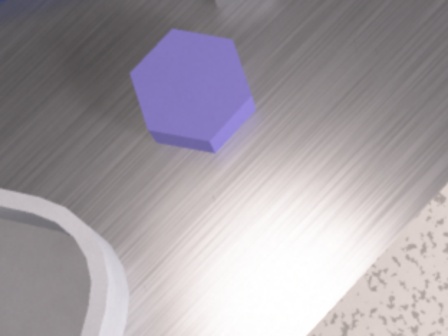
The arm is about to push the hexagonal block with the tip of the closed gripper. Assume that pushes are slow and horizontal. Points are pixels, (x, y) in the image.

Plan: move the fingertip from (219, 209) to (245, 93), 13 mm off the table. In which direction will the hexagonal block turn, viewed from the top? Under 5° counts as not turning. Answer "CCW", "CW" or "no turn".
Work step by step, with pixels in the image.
In the image, it goes mostly up.
The center of mass is at (194, 91).
The push's line passes right of the center of mass.
Pushing up, right of the center of mass, turns it counterclockwise.
Answer: CCW
